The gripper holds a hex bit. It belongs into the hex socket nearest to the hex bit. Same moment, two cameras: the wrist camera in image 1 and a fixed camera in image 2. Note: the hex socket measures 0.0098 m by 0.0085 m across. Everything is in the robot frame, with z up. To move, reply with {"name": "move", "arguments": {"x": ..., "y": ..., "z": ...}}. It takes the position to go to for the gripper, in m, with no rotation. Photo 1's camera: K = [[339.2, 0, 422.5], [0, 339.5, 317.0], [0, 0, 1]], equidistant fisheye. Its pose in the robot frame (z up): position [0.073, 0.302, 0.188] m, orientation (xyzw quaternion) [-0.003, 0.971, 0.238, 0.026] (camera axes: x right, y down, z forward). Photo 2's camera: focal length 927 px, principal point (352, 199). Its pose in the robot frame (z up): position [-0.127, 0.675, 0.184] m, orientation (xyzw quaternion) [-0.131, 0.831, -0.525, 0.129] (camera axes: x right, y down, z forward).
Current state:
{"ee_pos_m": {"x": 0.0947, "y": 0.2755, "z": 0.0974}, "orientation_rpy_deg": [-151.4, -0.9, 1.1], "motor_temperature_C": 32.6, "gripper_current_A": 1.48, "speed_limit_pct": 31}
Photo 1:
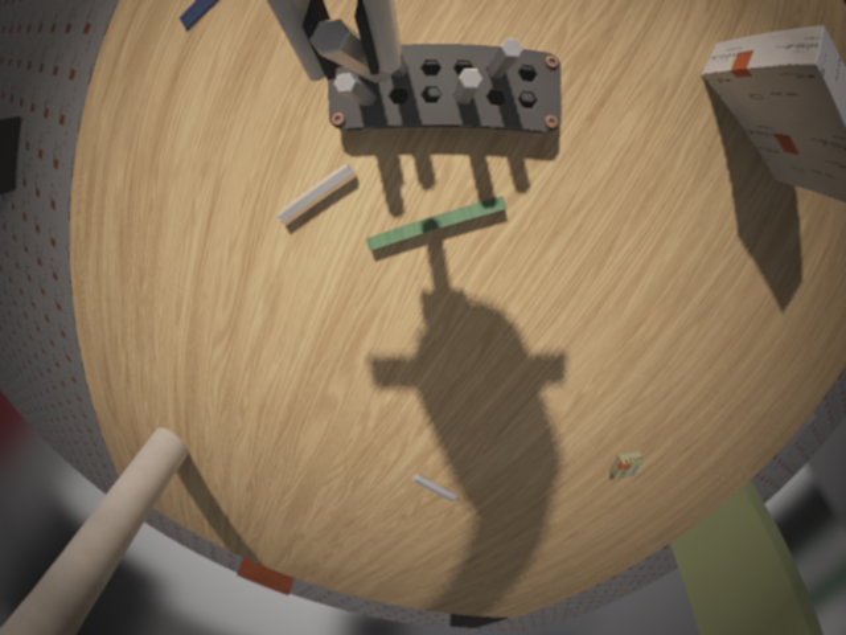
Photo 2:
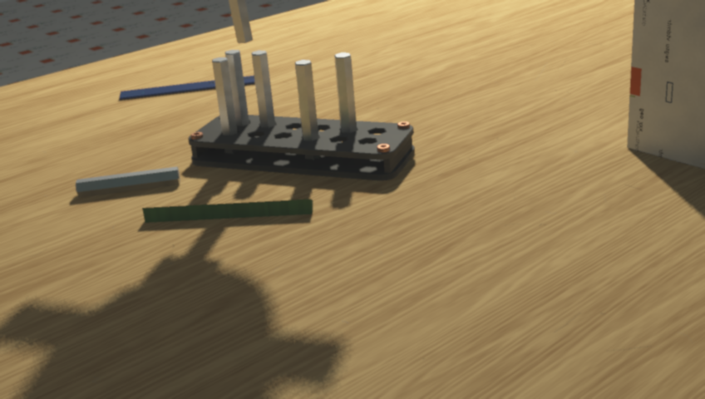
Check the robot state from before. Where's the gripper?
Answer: {"x": 0.0947, "y": 0.2755, "z": 0.0974}

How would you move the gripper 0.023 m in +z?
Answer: {"name": "move", "arguments": {"x": 0.0947, "y": 0.2755, "z": 0.1204}}
